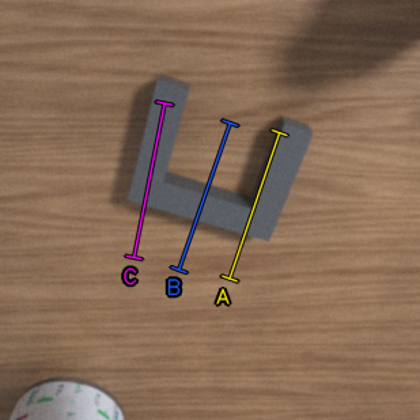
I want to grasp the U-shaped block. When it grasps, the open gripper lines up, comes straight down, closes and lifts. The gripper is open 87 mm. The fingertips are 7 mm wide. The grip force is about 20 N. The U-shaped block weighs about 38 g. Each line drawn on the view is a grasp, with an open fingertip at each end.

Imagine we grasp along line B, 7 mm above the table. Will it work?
Yes.
